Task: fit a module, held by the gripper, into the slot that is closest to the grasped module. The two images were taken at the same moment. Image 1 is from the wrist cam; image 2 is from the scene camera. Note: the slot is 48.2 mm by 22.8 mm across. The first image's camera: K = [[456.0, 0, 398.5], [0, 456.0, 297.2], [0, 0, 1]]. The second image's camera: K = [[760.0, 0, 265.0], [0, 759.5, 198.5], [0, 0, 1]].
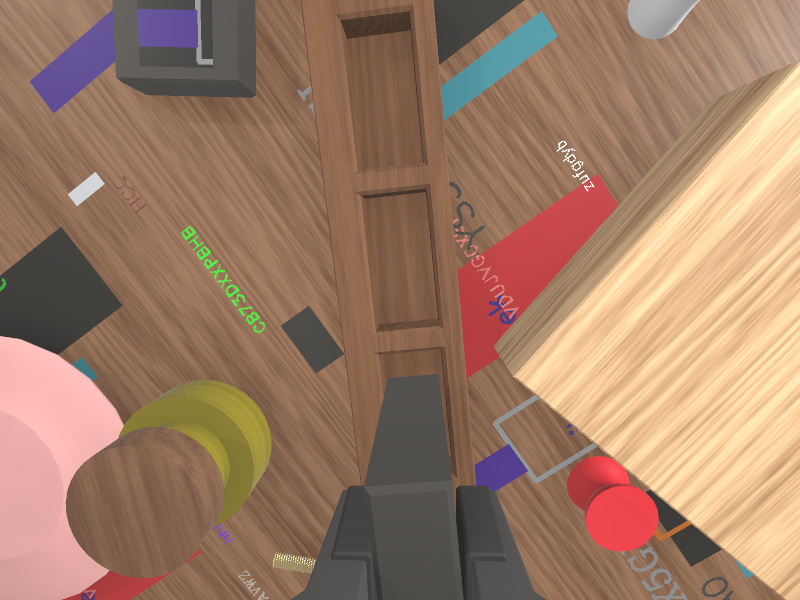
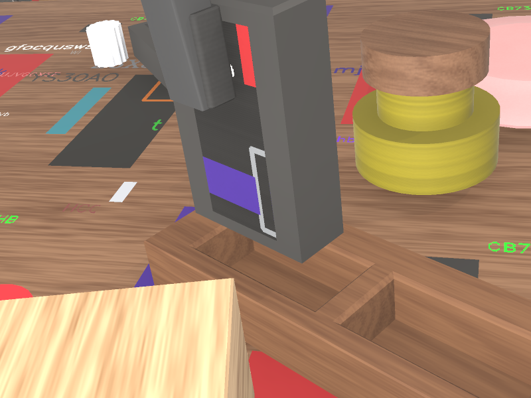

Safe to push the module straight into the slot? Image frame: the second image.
Yes. It's lined up and straight, so slide it straight in.

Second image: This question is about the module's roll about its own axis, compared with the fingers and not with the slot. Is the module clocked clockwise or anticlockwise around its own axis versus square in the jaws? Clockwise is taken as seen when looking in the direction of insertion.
anticlockwise

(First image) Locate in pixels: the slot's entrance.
(416, 417)

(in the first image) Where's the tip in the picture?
(419, 434)

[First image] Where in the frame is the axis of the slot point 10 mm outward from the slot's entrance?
(416, 428)

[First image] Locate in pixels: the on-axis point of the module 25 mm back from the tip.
(419, 471)

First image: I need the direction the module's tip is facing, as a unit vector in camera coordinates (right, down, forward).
[0.05, -0.14, 0.99]

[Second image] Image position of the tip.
(267, 225)

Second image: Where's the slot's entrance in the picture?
(278, 254)

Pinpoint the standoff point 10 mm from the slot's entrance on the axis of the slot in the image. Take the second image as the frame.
(274, 225)

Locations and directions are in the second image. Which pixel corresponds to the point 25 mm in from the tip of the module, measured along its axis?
(256, 148)

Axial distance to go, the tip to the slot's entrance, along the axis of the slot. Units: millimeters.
9.6 mm

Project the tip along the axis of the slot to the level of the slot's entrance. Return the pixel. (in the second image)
(271, 252)

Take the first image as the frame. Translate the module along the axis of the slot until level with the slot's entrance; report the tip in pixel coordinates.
(419, 422)

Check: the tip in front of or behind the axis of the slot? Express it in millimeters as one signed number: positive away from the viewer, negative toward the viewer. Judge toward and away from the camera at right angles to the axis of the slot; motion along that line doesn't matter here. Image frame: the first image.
2.1
